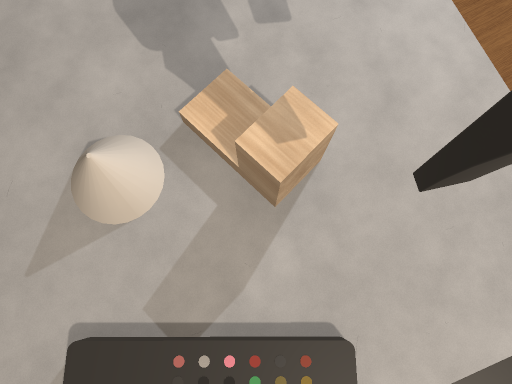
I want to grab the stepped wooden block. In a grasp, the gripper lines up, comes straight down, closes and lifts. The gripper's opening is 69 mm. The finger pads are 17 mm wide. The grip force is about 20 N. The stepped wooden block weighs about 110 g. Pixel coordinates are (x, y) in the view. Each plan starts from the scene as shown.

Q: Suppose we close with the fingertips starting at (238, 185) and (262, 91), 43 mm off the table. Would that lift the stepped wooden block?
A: No

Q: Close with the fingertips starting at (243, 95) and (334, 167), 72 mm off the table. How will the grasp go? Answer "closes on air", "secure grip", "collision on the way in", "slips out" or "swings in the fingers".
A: closes on air

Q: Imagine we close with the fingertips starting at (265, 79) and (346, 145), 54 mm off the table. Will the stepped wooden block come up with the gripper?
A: Yes

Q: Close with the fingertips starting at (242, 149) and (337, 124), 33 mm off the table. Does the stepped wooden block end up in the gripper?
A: No.

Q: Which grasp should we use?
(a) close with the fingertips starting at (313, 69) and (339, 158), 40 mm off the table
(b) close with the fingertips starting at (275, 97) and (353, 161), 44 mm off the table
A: (b)

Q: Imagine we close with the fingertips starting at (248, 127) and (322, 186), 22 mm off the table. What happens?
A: It's held firmly, and lifts cleanly.
